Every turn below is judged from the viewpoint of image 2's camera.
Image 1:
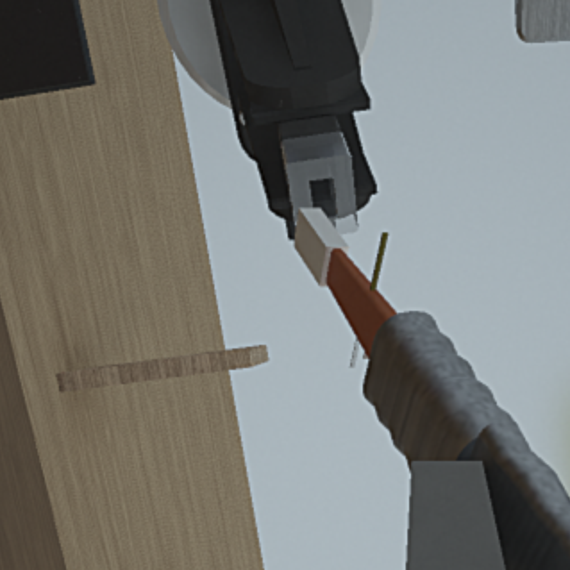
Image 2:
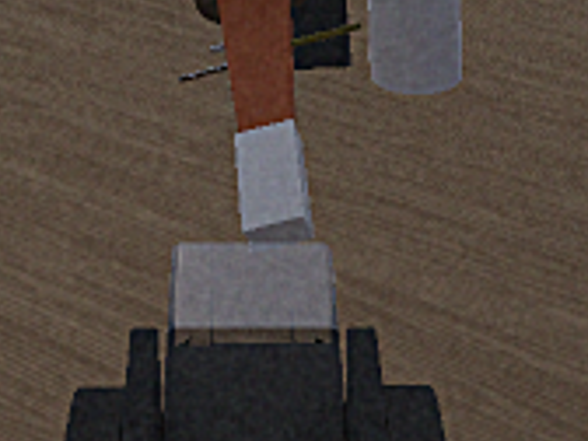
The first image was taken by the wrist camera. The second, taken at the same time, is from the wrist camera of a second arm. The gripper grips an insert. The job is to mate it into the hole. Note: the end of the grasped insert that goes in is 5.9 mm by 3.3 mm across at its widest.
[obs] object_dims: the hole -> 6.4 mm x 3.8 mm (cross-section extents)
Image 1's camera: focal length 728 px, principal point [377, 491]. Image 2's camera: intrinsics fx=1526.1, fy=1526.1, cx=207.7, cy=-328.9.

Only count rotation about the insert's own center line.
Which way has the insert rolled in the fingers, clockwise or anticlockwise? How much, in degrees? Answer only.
13 deg anticlockwise
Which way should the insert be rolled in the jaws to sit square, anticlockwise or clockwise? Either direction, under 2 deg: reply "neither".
Clockwise
